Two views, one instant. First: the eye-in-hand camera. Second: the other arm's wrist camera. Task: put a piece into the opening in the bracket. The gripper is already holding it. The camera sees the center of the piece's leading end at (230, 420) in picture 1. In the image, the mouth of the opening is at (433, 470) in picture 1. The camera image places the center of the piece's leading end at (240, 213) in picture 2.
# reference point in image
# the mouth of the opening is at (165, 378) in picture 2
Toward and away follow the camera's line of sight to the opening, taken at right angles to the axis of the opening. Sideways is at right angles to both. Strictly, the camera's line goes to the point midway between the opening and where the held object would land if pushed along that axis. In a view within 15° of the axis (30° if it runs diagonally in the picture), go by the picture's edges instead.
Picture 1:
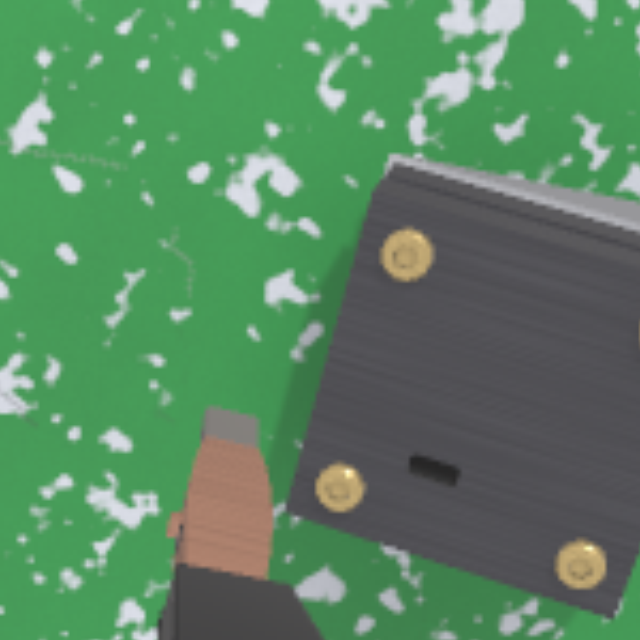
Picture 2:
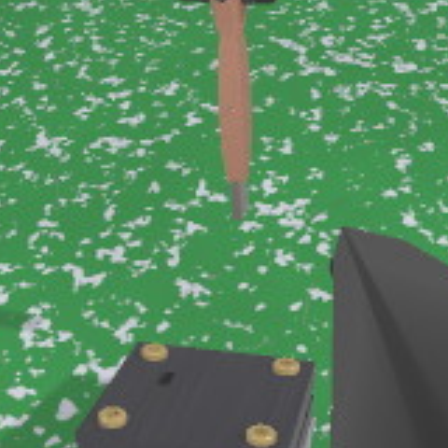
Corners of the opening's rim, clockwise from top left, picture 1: (412, 453), (460, 468), (454, 487), (406, 472)
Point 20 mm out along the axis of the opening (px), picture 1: (404, 539)
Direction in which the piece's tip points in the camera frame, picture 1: [0.08, -0.47, 0.88]
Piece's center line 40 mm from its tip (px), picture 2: (231, 30)
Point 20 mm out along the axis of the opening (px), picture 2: (164, 286)
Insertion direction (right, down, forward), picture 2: [-0.03, 0.86, 0.51]
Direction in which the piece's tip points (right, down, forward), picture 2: [0.03, 0.72, 0.69]
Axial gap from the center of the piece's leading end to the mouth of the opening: 30 mm
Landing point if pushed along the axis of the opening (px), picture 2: (237, 344)
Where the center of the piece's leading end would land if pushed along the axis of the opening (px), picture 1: (296, 332)
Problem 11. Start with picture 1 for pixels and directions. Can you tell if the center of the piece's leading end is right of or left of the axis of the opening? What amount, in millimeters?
Left, 21 mm
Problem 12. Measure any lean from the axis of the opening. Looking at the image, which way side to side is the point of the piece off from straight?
Left
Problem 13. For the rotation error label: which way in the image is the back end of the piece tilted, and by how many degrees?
Right, 13°
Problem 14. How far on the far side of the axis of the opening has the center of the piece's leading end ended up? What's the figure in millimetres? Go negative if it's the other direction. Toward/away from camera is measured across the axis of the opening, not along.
-6
